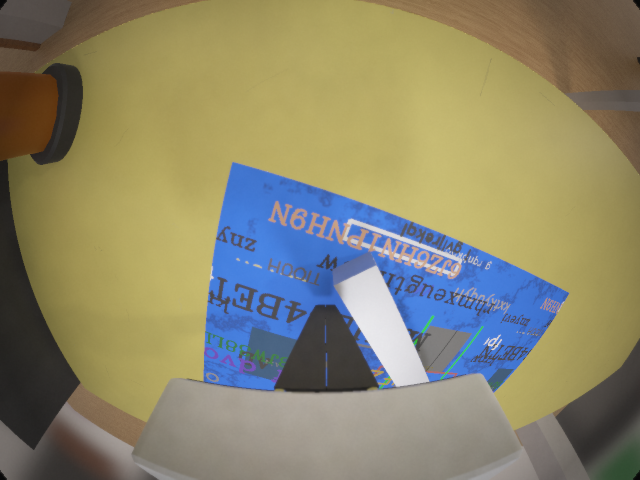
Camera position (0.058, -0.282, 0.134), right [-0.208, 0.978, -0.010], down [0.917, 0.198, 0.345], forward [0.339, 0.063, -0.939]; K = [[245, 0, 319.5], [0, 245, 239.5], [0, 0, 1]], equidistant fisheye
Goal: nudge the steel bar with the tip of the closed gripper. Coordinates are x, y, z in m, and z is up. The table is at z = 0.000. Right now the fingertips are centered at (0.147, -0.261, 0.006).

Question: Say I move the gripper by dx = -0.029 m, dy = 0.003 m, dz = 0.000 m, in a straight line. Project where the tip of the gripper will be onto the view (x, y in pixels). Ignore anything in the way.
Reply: (342, 268)

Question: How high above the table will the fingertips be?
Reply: 0.006 m

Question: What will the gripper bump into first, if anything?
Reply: The steel bar

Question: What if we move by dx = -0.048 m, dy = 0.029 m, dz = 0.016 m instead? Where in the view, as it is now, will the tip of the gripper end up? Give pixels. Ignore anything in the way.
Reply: (399, 258)

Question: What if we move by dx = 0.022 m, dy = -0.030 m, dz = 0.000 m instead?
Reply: (274, 323)

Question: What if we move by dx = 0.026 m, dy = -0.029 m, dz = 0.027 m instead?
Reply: (268, 357)
